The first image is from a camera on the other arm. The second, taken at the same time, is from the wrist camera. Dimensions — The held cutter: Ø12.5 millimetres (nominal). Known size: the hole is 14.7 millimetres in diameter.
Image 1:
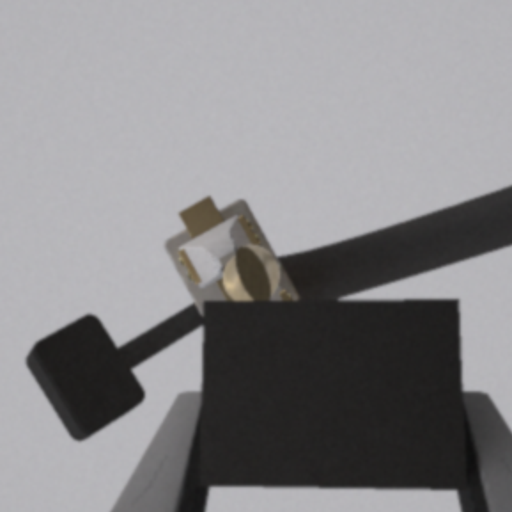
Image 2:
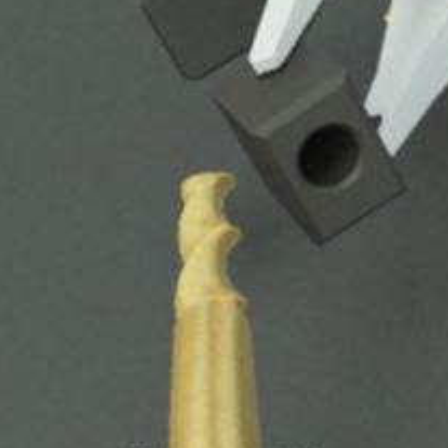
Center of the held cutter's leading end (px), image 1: (253, 275)
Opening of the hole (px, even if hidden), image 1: (322, 411)
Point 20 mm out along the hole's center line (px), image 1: (323, 418)
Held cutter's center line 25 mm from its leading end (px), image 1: (250, 277)
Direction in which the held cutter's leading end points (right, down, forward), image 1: [0.01, 0.01, -1.00]
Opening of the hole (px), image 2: (330, 158)
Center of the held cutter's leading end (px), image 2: (208, 185)
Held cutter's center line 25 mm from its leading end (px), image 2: (209, 226)
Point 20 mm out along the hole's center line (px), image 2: (362, 187)
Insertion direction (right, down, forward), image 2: [-0.16, -0.47, 0.87]
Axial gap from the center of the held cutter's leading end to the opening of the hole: 4 mm
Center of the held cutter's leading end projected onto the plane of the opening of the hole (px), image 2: (204, 179)
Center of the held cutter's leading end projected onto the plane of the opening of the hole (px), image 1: (251, 270)
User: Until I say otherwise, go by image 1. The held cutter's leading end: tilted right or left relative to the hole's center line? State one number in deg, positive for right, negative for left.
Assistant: 7
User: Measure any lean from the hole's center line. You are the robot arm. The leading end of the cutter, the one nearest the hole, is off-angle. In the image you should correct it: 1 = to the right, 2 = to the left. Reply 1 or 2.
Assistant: 2
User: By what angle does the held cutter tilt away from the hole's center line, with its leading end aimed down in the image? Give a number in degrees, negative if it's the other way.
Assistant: 12
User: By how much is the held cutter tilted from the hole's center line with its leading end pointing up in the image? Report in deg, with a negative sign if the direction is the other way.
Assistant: -12
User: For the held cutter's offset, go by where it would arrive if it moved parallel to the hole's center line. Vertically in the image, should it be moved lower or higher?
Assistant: Lower
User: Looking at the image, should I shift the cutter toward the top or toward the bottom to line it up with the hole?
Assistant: Shift it toward the bottom of the image.
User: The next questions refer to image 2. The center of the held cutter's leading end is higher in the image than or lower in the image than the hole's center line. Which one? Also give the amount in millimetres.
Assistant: 3 mm lower
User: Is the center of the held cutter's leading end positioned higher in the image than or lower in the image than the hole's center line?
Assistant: Lower
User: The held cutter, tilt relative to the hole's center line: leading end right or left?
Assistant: Right
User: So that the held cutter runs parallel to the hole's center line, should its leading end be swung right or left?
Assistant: Left
